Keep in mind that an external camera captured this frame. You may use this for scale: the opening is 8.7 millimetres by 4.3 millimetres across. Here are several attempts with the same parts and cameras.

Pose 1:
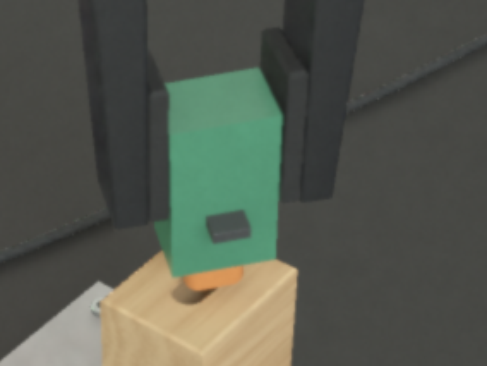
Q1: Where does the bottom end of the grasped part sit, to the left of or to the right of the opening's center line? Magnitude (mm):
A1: Right, 1.9 mm

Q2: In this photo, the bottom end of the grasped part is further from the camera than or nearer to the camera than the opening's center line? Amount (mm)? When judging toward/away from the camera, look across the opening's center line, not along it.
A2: Nearer, 0.2 mm
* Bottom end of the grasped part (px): [213, 279]
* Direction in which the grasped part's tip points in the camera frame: [0.11, 0.74, 0.67]
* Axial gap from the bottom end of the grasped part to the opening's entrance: 1.0 mm

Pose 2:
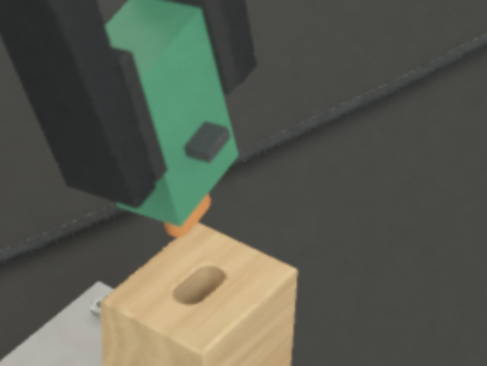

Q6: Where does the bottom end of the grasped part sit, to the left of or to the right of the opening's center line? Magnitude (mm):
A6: Left, 1.5 mm
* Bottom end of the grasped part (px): [188, 216]
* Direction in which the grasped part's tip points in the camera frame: [0.31, 0.69, 0.65]
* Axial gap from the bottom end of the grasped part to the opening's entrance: 11.1 mm

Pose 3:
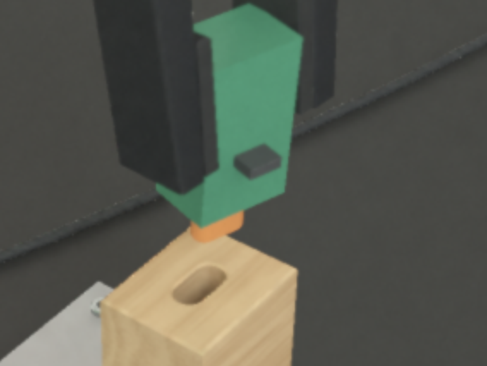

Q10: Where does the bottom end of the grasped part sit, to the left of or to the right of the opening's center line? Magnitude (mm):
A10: Right, 2.1 mm

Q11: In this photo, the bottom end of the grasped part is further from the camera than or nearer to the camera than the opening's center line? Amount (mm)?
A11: Further, 3.9 mm
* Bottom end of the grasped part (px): [216, 229]
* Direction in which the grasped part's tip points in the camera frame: [0.04, 0.77, 0.63]
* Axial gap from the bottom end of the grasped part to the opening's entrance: 6.0 mm

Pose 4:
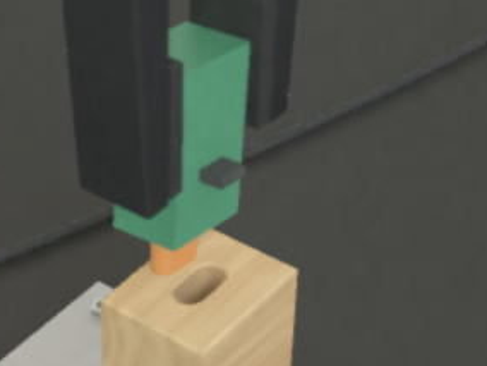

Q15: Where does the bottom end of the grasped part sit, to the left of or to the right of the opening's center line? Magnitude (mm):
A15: Left, 3.3 mm

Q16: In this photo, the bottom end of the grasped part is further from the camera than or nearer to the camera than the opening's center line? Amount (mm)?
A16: Nearer, 2.8 mm
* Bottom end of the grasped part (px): [173, 263]
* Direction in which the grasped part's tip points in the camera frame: [0.03, 0.87, 0.49]
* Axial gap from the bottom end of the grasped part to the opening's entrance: 5.7 mm

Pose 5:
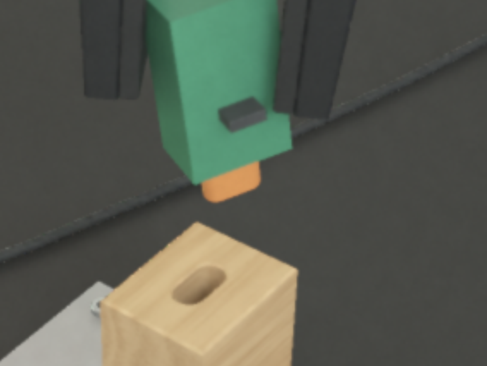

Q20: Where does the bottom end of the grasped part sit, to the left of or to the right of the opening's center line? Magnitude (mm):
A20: Right, 3.8 mm

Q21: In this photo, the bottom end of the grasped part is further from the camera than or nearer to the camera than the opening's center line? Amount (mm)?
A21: Further, 4.4 mm
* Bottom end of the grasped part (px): [232, 188]
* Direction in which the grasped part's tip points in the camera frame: [0.21, 0.78, 0.58]
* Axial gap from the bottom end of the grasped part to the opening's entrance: 12.3 mm

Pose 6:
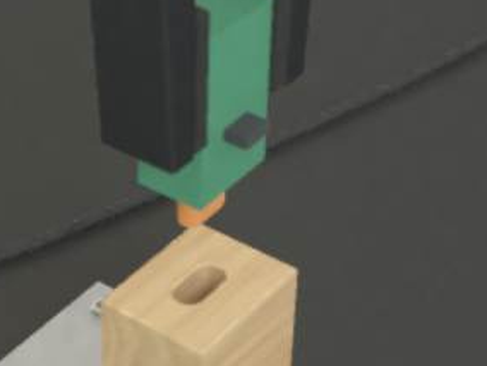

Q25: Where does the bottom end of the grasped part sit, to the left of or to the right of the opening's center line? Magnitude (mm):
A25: 0.0 mm

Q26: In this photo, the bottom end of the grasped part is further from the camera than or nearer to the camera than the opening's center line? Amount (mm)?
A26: 0.0 mm
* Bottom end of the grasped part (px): [200, 211]
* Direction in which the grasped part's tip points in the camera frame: [0.08, 0.78, 0.61]
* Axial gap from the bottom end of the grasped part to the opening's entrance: 12.0 mm

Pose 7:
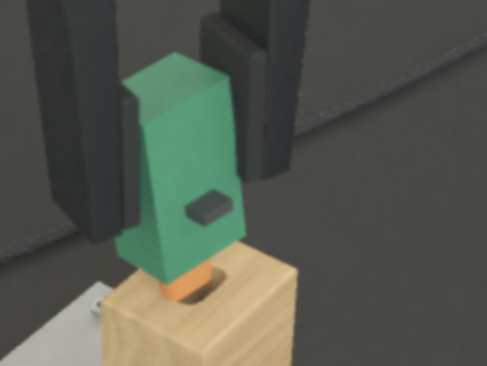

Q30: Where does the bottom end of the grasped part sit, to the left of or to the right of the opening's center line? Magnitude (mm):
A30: Left, 1.6 mm

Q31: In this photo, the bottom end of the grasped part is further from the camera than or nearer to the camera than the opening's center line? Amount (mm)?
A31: Nearer, 3.6 mm
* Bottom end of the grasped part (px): [187, 285]
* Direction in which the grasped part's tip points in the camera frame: [0.19, 0.81, 0.56]
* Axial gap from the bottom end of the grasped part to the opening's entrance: 2.8 mm

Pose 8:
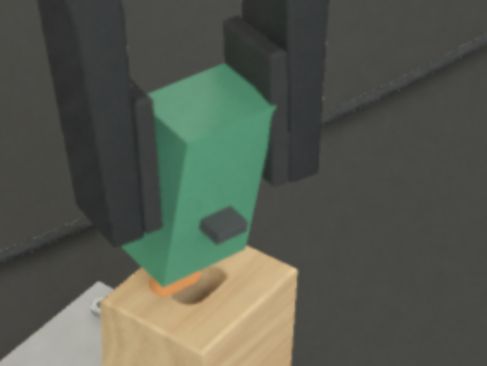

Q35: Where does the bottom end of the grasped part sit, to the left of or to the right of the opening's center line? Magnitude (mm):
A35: Left, 3.1 mm

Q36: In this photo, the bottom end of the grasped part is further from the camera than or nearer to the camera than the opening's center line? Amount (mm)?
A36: Nearer, 2.1 mm
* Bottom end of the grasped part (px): [174, 281]
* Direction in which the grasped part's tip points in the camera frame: [-0.03, 0.73, 0.68]
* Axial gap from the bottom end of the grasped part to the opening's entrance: 2.0 mm
